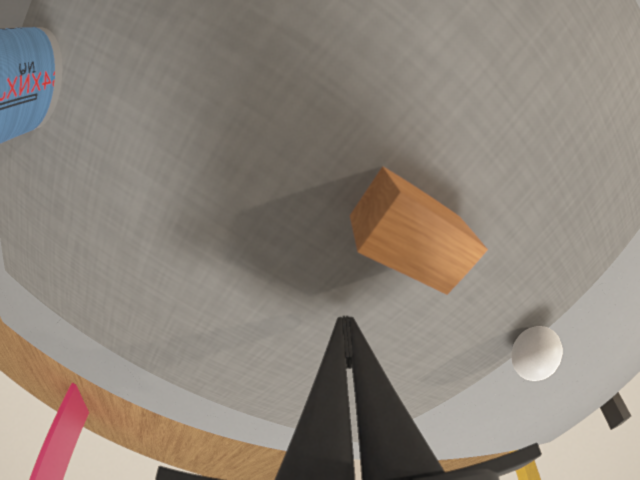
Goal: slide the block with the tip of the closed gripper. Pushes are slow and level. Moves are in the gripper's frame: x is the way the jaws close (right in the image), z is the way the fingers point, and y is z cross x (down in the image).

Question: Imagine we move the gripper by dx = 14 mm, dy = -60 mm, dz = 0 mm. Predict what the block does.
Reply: It slides, and turns clockwise by about 45° (seen from above).
